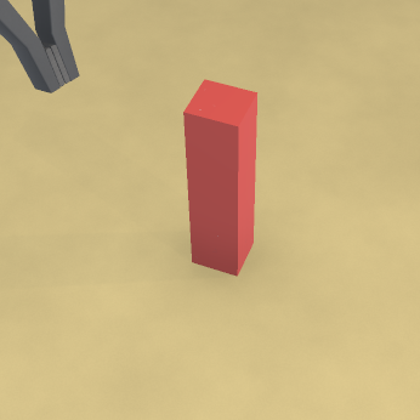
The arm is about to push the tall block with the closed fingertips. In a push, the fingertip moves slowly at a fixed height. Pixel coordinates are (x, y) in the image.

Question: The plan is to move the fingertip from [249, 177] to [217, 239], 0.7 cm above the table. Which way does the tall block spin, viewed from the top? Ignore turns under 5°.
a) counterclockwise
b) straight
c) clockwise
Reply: a
